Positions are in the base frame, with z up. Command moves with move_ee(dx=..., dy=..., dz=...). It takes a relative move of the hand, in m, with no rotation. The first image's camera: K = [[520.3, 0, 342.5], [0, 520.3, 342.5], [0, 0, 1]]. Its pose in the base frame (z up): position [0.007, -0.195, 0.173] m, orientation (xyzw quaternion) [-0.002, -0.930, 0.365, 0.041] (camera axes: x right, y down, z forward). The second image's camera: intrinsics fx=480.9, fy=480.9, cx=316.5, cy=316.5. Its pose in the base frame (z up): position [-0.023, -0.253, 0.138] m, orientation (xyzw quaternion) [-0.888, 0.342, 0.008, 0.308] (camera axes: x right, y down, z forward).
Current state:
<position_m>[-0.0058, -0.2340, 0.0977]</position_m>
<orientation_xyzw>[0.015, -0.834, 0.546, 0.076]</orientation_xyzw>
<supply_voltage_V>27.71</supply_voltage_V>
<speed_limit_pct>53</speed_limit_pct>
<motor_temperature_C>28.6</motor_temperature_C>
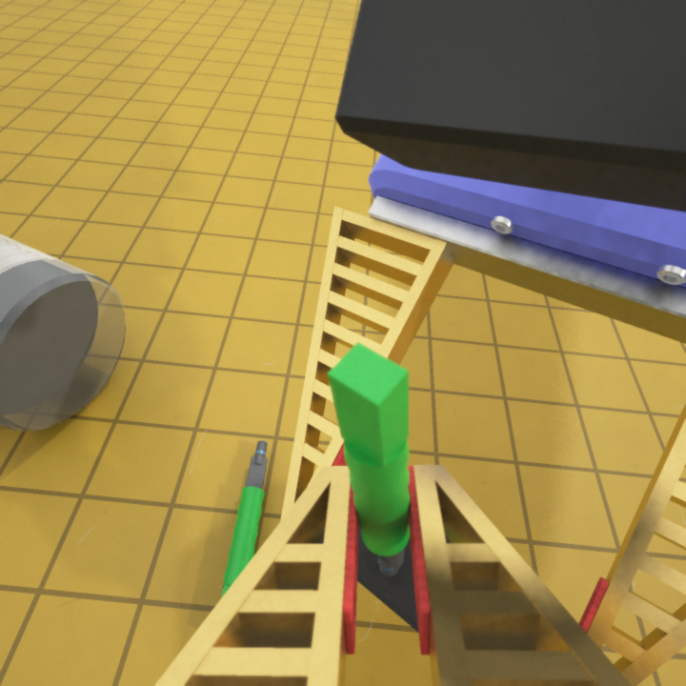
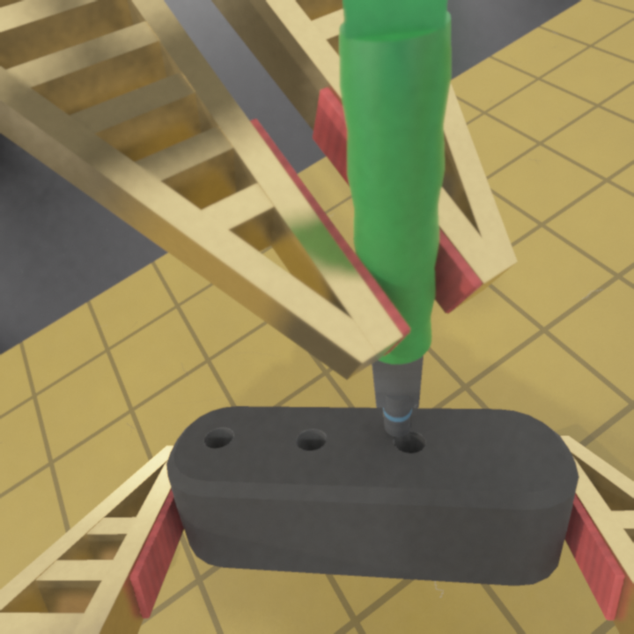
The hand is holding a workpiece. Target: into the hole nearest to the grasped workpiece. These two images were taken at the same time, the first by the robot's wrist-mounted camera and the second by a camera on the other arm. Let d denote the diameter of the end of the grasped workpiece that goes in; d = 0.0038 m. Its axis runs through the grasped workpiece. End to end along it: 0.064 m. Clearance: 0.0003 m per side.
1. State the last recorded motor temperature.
28.6 C

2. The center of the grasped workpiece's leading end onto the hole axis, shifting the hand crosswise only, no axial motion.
move_ee(dx=-0.0002, dy=-0.0027, dz=0.0010)
